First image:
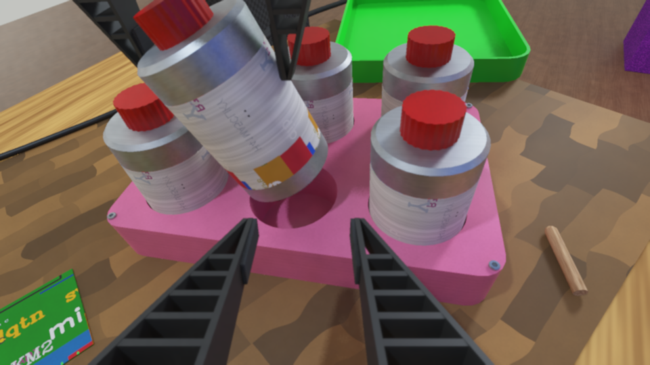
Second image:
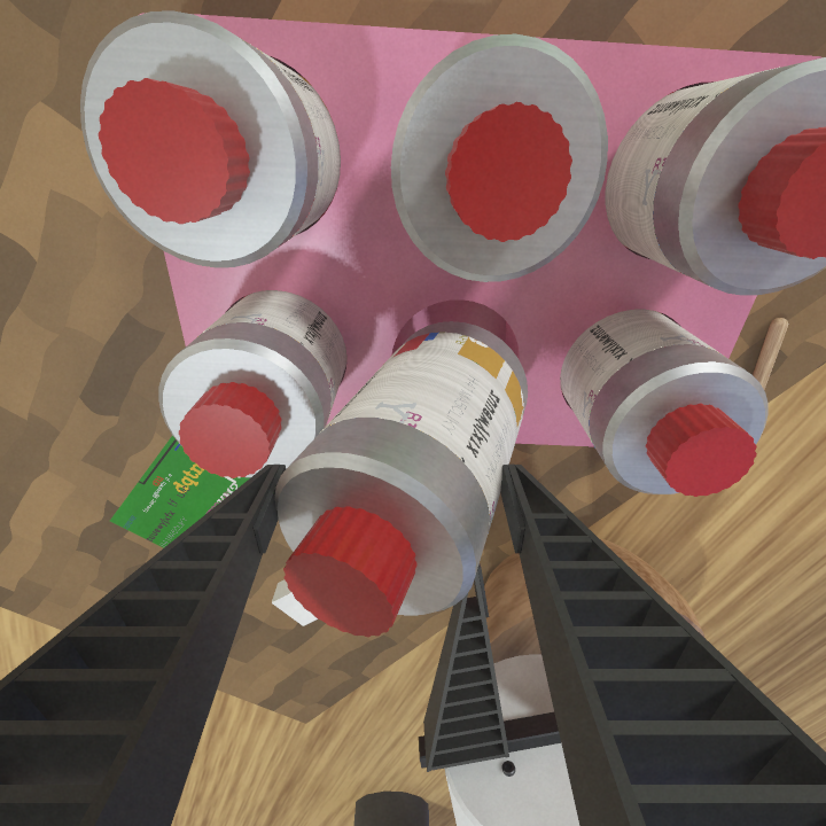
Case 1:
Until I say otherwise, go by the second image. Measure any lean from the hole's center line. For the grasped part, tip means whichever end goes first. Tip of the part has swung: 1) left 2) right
2
